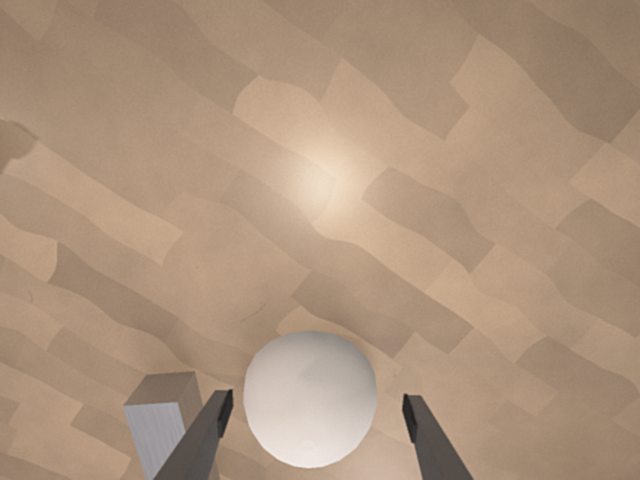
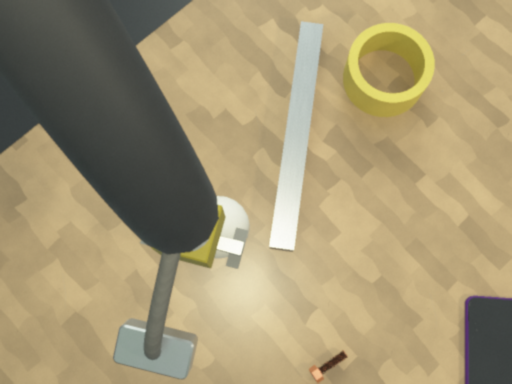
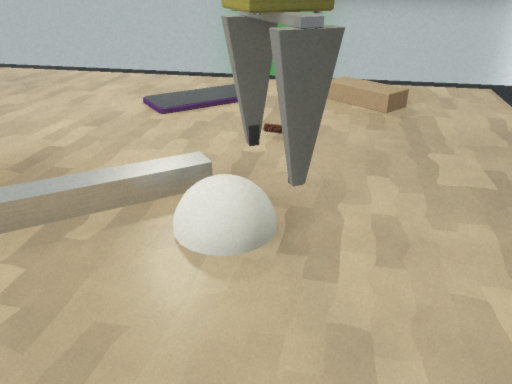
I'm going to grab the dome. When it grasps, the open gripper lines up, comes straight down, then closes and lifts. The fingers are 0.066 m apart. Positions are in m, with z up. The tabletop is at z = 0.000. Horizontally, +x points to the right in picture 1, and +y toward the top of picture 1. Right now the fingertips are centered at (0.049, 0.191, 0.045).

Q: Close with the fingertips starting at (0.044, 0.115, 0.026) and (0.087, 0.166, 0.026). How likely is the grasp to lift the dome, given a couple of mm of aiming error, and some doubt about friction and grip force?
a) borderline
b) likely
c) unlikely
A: c
